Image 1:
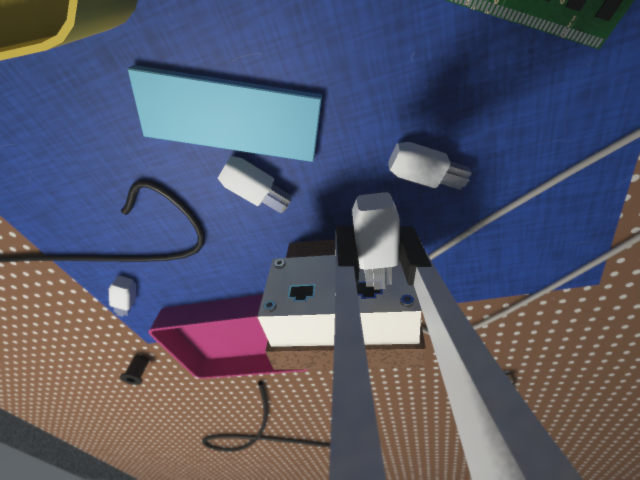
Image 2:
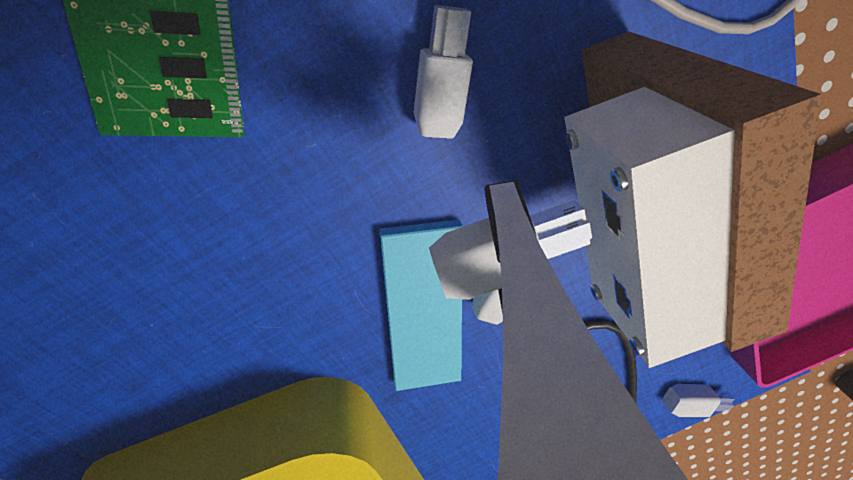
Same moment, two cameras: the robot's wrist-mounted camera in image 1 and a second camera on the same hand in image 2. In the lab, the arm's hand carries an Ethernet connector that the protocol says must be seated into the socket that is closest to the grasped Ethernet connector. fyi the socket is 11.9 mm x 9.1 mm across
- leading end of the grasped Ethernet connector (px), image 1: (378, 280)
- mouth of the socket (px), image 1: (368, 288)
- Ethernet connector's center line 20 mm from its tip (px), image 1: (376, 248)
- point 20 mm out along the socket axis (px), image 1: (365, 259)
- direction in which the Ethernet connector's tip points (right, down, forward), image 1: [0.14, 0.76, 0.63]
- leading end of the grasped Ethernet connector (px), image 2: (583, 221)
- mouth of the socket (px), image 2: (611, 215)
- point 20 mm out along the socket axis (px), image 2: (548, 238)
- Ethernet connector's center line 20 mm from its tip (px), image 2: (516, 244)
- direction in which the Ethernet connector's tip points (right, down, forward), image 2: [0.94, -0.33, -0.03]
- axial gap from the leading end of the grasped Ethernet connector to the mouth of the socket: 10.4 mm
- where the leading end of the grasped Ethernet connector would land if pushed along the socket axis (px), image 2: (617, 208)
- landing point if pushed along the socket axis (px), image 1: (379, 295)

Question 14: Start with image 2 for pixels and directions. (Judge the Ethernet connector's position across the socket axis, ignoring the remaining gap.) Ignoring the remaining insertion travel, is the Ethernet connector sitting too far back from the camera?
No.

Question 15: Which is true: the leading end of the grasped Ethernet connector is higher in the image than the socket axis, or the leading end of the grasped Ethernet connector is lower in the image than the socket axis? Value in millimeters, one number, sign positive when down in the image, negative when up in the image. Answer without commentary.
-1.1

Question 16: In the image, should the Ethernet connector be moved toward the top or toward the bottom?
Bottom

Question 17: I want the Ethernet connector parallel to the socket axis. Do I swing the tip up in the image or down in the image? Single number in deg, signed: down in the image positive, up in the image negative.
-1
